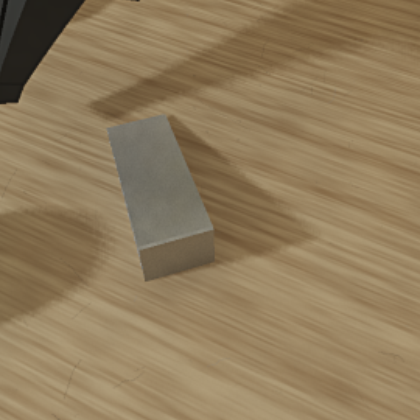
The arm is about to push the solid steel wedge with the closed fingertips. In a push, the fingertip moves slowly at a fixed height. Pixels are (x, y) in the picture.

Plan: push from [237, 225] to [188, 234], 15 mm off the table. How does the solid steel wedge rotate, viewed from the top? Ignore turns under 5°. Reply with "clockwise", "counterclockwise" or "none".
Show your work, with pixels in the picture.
In the picture, it goes mostly left.
The center of mass is at [161, 201].
The push's line passes below the center of mass.
Pushing left, below the center of mass, turns it clockwise.
Answer: clockwise
